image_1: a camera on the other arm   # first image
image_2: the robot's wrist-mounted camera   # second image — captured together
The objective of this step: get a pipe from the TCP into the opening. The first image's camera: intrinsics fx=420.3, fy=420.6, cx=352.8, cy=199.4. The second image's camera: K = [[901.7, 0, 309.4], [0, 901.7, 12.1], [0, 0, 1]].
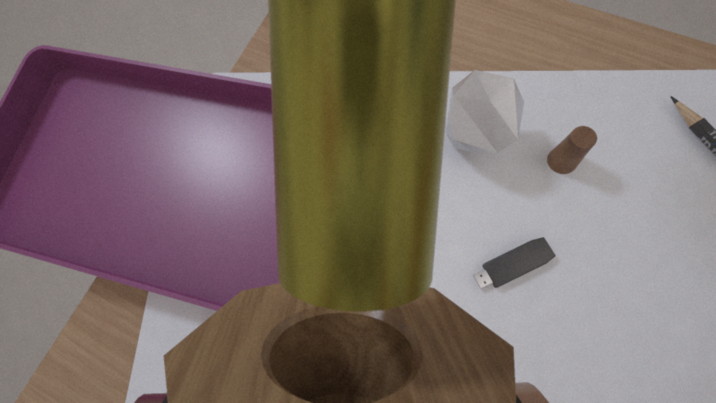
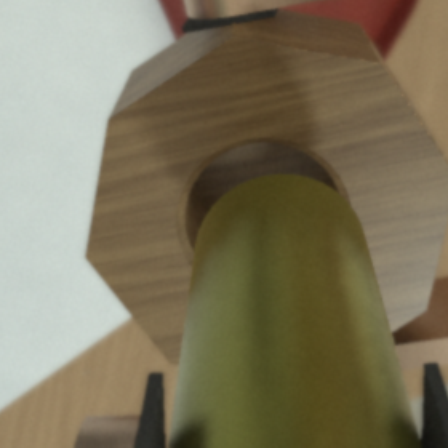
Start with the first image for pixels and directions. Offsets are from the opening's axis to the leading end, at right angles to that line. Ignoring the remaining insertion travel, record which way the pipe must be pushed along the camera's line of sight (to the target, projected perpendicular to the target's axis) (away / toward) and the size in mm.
Away, 2.5 mm
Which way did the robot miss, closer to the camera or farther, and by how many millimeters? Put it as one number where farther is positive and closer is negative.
-2.5 mm
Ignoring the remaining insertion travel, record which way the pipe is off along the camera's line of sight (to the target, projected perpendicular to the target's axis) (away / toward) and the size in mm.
Toward, 2.5 mm
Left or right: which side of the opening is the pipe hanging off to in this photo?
right
